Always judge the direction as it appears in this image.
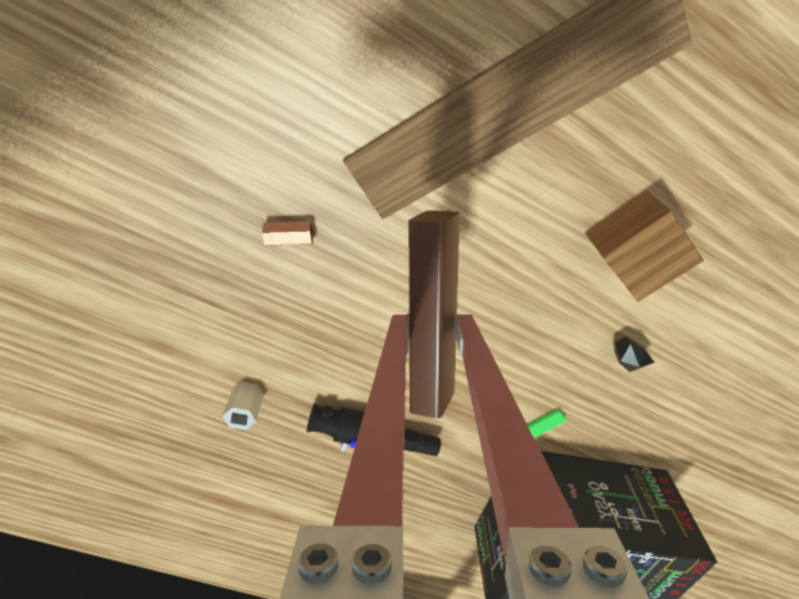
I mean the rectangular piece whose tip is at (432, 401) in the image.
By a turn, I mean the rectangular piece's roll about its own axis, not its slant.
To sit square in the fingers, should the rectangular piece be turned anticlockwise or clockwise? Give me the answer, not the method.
Anticlockwise

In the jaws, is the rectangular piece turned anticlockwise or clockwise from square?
Clockwise
